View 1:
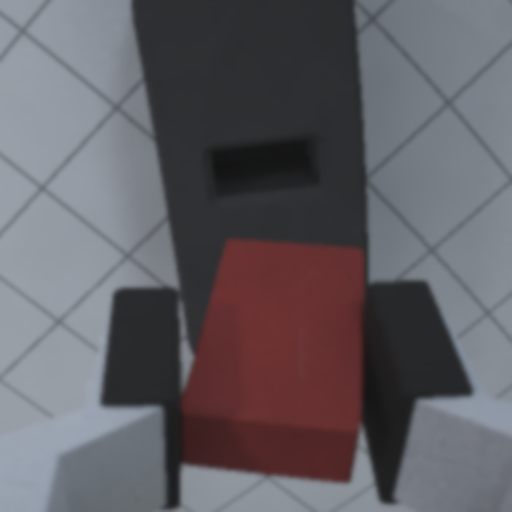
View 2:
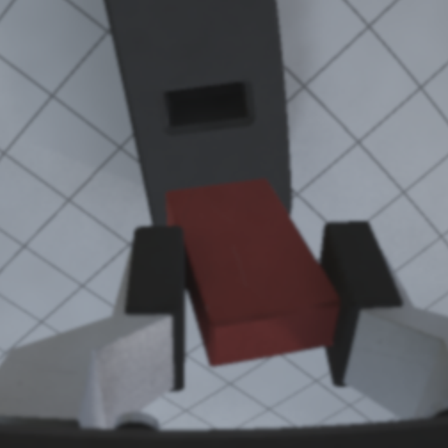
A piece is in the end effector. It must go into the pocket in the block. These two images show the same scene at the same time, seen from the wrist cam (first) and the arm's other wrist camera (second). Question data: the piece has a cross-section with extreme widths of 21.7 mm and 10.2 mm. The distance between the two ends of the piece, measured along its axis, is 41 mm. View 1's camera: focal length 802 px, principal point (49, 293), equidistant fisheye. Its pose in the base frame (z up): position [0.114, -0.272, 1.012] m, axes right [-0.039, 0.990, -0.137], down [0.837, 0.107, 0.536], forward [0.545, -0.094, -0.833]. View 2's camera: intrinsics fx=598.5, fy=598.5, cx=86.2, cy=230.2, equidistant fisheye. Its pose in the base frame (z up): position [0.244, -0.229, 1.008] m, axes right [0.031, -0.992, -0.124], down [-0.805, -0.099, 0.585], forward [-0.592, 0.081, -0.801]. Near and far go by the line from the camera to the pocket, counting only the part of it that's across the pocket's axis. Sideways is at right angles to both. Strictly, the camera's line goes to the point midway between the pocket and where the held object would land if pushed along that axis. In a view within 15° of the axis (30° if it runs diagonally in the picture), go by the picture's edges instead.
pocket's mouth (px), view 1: (266, 171)
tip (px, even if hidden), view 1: (293, 269)
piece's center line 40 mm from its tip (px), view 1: (266, 446)
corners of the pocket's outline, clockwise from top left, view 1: (210, 154), (317, 141), (321, 189), (216, 201)
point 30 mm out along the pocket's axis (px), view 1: (283, 241)
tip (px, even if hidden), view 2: (216, 203)
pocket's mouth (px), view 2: (206, 107)
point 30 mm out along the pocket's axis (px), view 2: (213, 161)
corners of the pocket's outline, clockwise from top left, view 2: (162, 94), (245, 83), (249, 120), (169, 130)
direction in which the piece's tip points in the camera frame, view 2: [-0.06, -0.55, 0.83]
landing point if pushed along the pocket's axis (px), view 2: (206, 115)
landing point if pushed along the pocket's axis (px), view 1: (266, 160)
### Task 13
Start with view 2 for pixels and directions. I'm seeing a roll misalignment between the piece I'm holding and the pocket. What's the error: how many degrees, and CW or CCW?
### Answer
6° CW
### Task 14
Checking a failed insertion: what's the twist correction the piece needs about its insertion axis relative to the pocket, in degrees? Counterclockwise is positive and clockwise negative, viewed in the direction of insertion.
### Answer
6°
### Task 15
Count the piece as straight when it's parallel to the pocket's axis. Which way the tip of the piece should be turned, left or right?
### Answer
It should be turned to the right.
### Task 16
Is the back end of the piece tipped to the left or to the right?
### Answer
right
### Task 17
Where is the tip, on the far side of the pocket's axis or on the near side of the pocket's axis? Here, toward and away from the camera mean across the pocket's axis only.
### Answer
far side
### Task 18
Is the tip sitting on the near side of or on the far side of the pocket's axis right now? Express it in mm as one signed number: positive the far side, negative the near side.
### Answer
+3
